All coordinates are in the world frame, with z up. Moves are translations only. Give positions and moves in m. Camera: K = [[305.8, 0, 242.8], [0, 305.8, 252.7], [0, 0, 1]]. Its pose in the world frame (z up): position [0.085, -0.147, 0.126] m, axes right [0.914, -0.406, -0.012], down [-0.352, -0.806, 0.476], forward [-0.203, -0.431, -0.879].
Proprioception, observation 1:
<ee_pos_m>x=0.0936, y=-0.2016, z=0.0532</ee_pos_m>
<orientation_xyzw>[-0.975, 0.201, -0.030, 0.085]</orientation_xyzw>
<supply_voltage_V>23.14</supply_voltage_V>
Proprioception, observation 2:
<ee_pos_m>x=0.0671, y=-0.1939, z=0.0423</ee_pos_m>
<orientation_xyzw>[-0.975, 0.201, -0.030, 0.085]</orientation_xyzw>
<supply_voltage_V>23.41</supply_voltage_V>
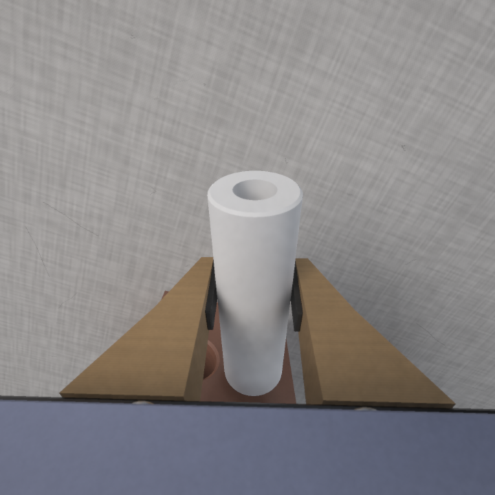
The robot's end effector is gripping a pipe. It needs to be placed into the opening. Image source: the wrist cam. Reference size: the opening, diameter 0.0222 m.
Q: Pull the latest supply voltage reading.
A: 23.41 V
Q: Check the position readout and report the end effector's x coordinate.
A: 0.0671 m
